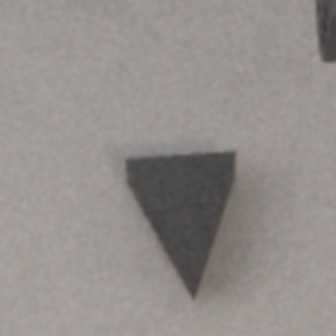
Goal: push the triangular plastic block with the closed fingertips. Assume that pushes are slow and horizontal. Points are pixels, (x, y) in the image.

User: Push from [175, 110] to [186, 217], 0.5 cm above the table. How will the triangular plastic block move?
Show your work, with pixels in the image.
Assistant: In the image, it goes mostly down.
The center of mass is at [185, 205]. Projected to the push's height, it's at [185, 210].
The push's line passes through the center of mass.
Pushing down, through the center of mass, slides it with almost no turn.
Answer: It slides along with almost no turn.
